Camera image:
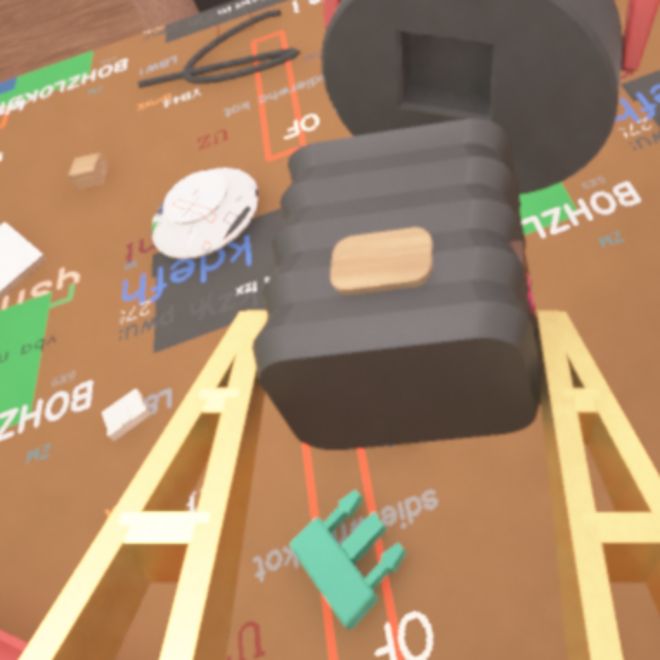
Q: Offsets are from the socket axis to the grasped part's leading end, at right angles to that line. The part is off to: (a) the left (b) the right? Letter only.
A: a
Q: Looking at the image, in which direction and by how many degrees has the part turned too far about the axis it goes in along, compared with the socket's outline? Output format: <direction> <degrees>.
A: counterclockwise 11
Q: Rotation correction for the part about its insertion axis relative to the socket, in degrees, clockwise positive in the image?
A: +11
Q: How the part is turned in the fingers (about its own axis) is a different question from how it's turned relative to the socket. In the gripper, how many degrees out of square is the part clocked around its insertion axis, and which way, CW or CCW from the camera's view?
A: 12° CCW
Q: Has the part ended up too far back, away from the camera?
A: Yes
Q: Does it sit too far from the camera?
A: Yes.
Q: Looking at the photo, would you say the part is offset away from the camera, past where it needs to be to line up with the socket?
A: Yes
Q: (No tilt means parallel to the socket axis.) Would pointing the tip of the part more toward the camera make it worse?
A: No
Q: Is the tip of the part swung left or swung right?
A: It's swung left.
